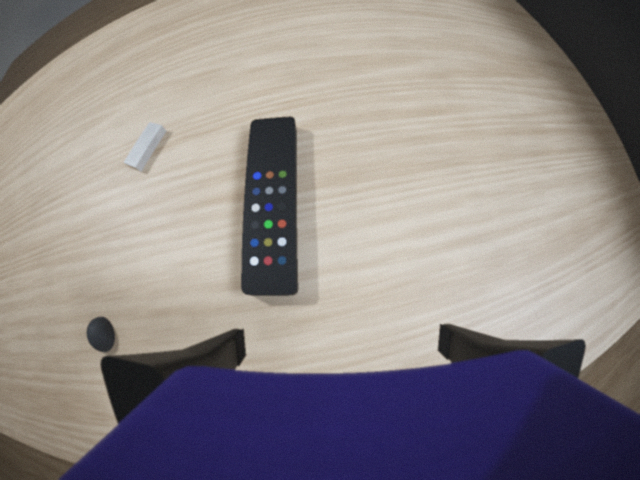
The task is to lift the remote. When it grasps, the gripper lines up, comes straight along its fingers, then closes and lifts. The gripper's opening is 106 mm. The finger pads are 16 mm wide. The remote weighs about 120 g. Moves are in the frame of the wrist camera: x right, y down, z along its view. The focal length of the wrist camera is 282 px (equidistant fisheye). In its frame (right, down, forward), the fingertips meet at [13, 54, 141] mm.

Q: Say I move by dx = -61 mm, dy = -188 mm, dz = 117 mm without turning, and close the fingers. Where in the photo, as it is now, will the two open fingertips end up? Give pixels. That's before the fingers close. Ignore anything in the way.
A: [222, 111] and [324, 104]

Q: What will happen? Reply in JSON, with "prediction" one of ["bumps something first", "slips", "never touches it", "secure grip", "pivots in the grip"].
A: {"prediction": "never touches it"}

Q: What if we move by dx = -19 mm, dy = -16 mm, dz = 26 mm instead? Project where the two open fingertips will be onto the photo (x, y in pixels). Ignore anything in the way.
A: [226, 301] and [396, 300]

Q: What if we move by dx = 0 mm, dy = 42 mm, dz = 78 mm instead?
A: [271, 356] and [397, 353]

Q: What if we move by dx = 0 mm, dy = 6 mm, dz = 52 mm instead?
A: [263, 324] and [409, 321]

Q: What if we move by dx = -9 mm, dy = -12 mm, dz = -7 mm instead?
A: [223, 324] and [429, 322]

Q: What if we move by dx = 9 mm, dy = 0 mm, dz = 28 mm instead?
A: [269, 327] and [433, 322]

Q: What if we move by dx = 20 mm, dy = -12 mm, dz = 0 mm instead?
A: [280, 322] and [470, 313]

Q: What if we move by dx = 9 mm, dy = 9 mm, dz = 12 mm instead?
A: [265, 350] and [442, 343]

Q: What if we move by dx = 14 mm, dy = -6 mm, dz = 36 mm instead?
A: [279, 315] and [437, 310]
